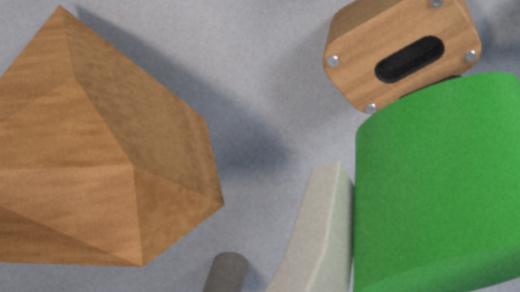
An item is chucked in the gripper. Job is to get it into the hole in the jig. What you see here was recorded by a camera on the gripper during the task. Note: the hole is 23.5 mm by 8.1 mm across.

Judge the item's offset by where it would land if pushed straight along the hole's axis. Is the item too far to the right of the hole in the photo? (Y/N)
Y
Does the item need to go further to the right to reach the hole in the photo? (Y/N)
N
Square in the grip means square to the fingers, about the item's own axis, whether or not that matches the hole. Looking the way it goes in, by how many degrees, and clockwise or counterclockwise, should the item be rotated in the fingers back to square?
It should be rotated 12° clockwise back to square.
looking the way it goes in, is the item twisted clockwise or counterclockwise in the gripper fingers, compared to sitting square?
counterclockwise
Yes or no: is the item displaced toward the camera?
Yes
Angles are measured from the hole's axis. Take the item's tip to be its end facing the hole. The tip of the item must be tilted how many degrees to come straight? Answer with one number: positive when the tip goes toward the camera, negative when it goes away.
-16°
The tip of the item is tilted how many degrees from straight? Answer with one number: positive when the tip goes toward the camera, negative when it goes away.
+16°
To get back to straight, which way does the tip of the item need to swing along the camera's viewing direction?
Away from the camera
